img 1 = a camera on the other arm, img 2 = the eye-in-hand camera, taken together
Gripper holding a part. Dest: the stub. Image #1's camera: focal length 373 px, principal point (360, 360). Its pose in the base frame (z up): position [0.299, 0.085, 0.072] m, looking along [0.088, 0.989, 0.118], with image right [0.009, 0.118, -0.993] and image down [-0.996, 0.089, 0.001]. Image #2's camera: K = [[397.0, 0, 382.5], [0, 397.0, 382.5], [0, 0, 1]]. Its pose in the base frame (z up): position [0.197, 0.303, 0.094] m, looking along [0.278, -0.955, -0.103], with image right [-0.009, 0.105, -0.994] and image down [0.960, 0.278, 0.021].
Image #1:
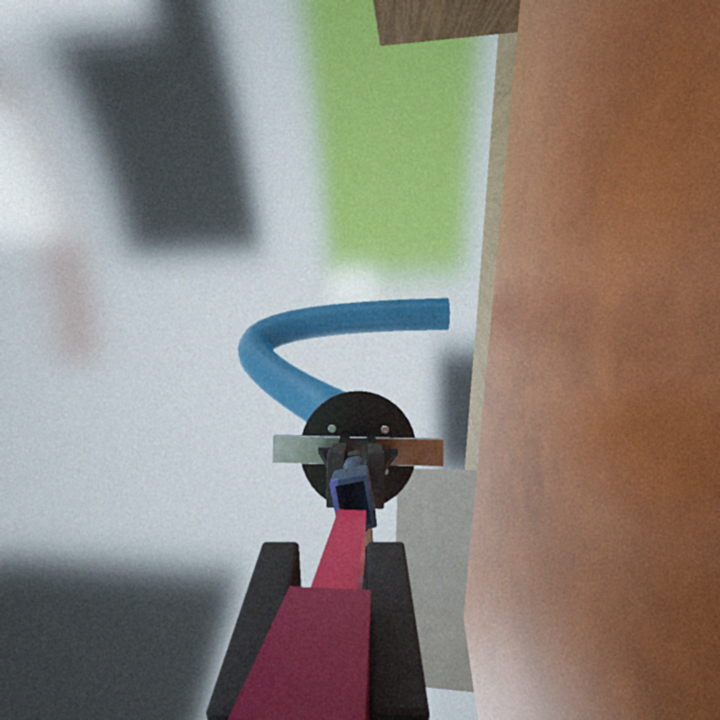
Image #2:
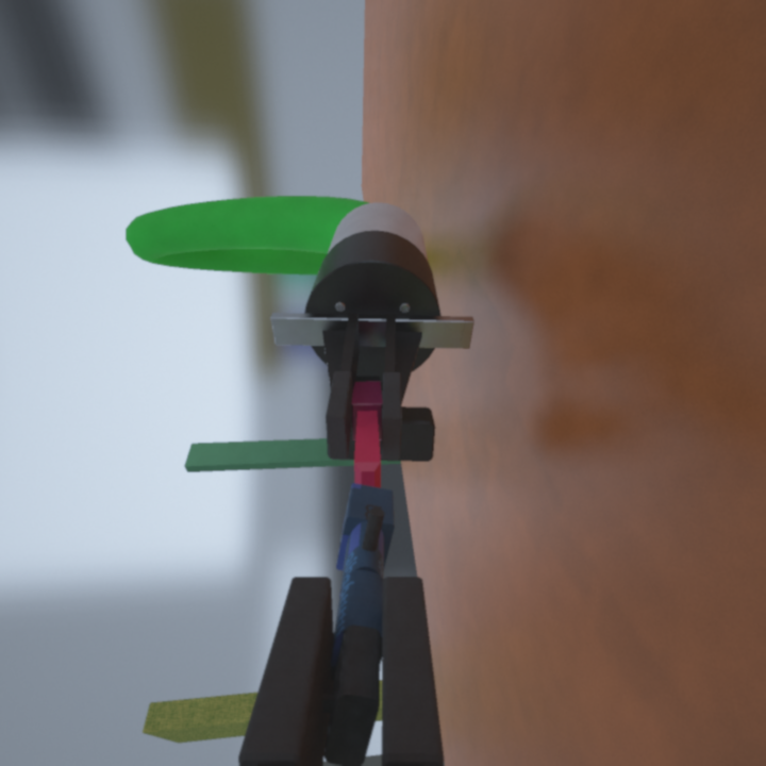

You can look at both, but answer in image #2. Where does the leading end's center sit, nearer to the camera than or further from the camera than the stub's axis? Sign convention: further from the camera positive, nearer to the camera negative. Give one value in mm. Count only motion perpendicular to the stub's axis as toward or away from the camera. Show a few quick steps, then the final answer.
Leading end at (367, 510), stub at (367, 483)
Gap along the axis ≈ 6.4 mm
Pushed straight on, it lands at (367, 497)
Its miss has a component of 14.7 px further from the camera
Scale that way ≈ 2.9 px/mm
Offset = 14.7 / 2.9 = 5.1 mm
=> +5.1
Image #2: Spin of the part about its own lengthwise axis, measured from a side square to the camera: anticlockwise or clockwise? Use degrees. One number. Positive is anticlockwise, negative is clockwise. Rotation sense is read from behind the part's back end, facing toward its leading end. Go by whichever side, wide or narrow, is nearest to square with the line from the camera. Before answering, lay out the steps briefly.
Across its leading end, its midline runs from (346, 506) to (388, 513)
Square to the camera, that would run from (346, 508) to (388, 511)
So it's rolled about 7° clockwise
=> -7
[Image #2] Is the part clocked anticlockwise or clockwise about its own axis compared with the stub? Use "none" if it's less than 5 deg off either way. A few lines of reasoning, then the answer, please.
Across its leading end, its midline runs from (346, 506) to (388, 513)
Matched to the stub, that would run from (346, 510) to (388, 510)
So it's rolled about 12° clockwise
=> Clockwise
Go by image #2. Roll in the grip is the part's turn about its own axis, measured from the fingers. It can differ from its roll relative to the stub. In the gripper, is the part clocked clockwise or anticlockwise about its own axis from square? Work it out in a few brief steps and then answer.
Across its leading end, its midline runs from (346, 506) to (388, 513)
Square in the fingers, that would run from (346, 510) to (388, 510)
So it's rolled about 12° clockwise
=> Clockwise
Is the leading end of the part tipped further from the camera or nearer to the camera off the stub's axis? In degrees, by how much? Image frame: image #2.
0 deg
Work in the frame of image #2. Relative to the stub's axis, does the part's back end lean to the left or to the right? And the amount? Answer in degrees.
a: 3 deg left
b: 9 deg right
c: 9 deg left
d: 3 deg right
a
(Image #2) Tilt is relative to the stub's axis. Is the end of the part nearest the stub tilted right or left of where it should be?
right
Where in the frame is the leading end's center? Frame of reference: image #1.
(353, 504)
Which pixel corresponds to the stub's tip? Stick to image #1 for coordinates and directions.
(351, 529)
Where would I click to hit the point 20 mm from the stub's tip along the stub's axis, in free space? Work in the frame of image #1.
(356, 508)
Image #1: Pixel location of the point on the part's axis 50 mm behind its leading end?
(356, 470)
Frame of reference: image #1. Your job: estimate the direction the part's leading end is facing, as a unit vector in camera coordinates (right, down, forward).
[-0.01, -0.09, -1.00]
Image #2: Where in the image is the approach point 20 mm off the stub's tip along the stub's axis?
(367, 524)
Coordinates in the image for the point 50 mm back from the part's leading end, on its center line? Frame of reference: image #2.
(354, 682)
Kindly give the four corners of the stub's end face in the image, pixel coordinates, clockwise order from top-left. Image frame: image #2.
(360, 471), (374, 471), (374, 494), (361, 494)
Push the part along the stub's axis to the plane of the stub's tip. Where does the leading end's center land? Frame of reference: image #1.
(351, 511)
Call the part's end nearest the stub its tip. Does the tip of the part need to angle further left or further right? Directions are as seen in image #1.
Further left
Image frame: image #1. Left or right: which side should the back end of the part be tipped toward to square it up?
Right
